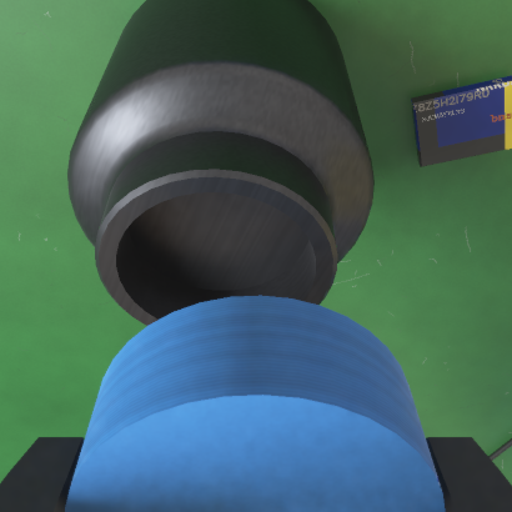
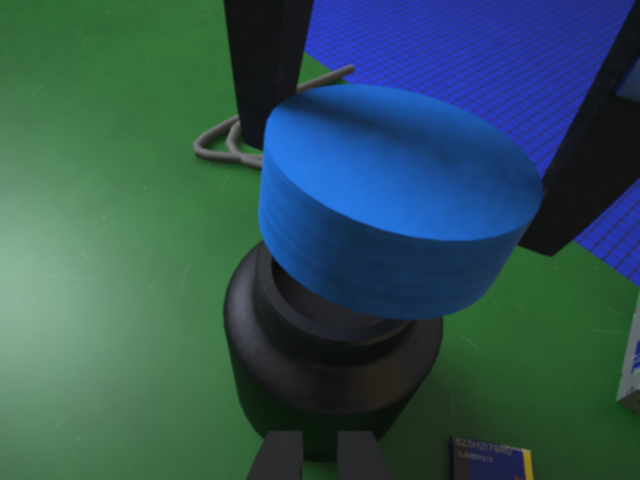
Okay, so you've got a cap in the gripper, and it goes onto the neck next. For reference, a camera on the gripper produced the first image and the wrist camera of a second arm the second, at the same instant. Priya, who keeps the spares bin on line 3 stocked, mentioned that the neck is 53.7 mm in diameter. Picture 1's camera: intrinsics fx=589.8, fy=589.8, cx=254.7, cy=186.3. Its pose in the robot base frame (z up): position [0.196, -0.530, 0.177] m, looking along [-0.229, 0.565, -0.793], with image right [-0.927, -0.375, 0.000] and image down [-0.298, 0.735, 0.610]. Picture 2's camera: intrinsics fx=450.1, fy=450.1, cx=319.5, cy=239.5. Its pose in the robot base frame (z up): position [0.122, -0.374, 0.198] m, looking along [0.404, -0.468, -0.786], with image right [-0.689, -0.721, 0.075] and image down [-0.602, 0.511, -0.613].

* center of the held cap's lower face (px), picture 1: (254, 420)
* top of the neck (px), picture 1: (216, 270)
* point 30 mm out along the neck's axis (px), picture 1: (207, 390)
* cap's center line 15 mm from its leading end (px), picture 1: (255, 494)
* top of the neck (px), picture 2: (342, 264)
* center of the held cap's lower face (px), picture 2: (379, 223)
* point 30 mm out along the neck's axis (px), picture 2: (356, 197)
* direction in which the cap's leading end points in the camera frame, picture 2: [-0.15, 0.73, 0.67]
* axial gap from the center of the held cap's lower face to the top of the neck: 31.7 mm
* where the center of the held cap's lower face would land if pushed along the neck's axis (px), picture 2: (360, 292)
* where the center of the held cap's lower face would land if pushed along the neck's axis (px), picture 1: (254, 292)
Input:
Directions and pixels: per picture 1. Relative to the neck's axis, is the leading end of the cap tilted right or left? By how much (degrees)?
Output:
0°
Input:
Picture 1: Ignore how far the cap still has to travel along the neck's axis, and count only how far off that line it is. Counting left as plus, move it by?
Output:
8.8 mm
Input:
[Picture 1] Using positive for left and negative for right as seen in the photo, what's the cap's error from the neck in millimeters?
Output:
-8.8 mm
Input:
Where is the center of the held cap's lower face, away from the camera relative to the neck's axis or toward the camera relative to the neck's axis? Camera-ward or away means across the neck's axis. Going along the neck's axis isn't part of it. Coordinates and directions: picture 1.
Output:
away
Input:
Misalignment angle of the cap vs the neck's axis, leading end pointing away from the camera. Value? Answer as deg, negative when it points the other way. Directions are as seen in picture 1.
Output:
+11
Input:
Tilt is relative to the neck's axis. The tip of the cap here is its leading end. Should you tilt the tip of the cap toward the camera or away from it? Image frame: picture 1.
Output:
toward
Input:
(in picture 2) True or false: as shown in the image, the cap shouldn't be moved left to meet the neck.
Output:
False
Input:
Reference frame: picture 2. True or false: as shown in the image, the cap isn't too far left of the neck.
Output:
True
